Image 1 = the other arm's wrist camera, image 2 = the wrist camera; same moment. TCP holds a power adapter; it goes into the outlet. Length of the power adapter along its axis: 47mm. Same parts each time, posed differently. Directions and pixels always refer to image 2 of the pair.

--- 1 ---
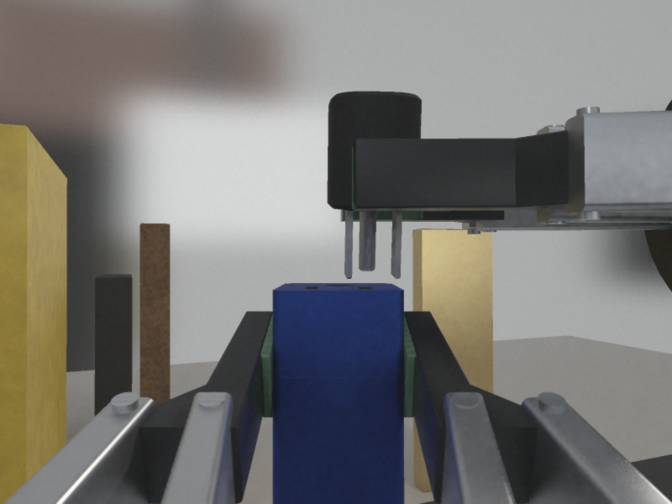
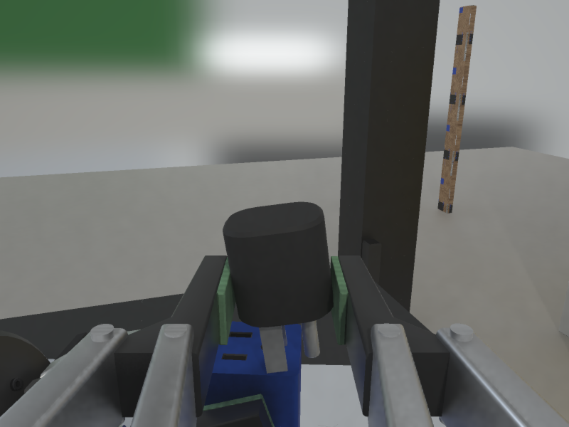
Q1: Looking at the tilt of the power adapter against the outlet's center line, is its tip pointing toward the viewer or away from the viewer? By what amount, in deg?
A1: 0°
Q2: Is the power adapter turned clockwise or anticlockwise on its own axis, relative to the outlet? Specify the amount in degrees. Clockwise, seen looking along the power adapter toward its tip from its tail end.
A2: 4° anticlockwise
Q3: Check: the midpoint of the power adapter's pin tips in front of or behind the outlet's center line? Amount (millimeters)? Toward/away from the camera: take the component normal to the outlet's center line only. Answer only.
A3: 9.9 mm in front
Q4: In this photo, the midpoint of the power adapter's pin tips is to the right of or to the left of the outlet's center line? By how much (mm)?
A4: 13.2 mm right
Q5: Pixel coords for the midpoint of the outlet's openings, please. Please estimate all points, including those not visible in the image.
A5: (252, 345)
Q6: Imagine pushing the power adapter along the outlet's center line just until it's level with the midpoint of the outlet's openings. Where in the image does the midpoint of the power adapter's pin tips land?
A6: (293, 363)

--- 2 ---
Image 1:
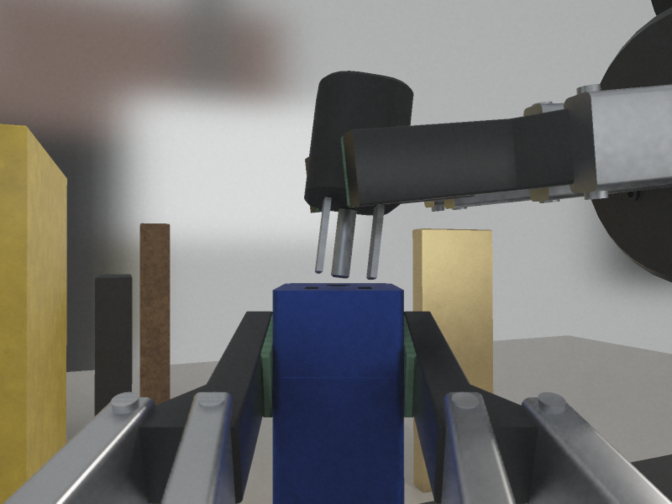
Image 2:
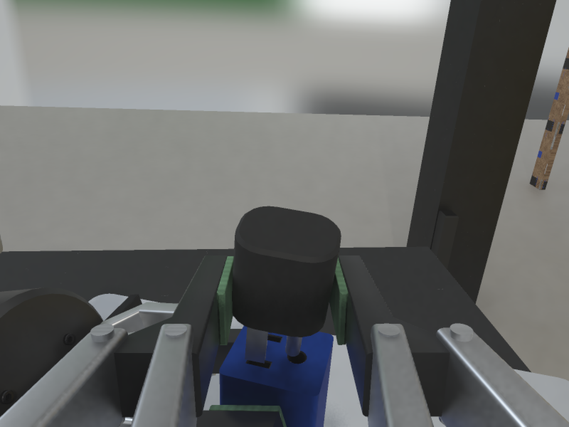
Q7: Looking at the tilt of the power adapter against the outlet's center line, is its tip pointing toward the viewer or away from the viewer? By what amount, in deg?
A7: 7° away
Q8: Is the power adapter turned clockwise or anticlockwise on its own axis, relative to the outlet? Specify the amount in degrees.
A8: 6° anticlockwise
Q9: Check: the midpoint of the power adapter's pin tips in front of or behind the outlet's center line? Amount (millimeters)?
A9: 0.7 mm in front
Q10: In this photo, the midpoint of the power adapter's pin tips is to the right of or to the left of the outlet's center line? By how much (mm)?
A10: 1.7 mm left
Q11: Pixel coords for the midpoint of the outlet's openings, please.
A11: (279, 352)
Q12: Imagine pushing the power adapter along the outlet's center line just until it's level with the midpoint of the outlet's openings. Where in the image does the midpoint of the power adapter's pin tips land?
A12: (274, 354)

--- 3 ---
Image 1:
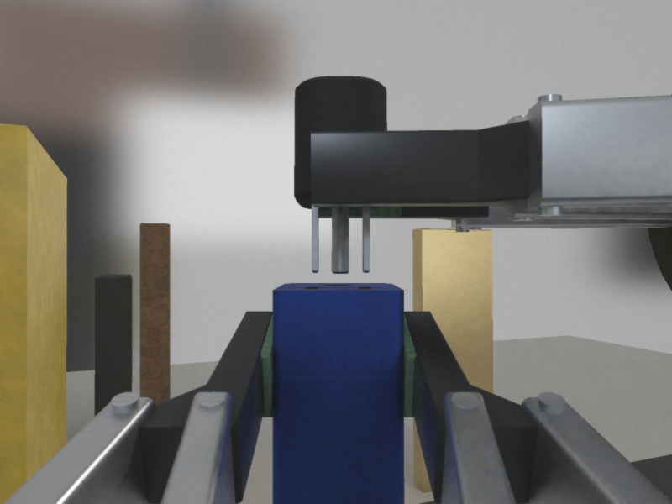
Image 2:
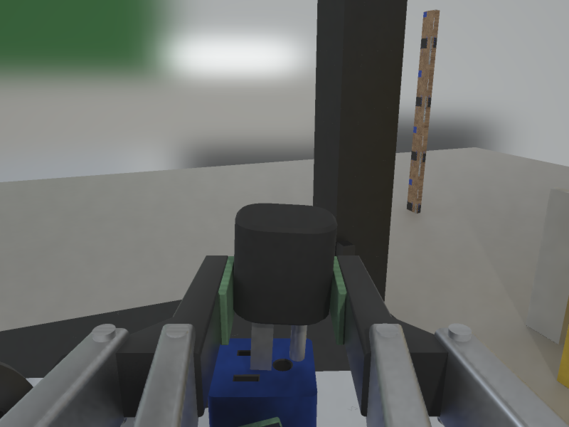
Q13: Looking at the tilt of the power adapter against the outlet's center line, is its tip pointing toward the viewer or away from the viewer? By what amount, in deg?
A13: 0°
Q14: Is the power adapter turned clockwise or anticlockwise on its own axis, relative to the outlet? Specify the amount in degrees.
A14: 0°
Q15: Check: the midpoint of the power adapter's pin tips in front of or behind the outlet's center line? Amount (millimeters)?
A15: 0.7 mm in front
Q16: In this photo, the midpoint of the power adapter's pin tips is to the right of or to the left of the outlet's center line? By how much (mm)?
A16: 4.4 mm right
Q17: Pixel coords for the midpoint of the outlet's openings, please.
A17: (264, 364)
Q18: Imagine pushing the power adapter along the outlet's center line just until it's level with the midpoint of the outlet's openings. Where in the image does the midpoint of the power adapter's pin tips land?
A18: (278, 365)
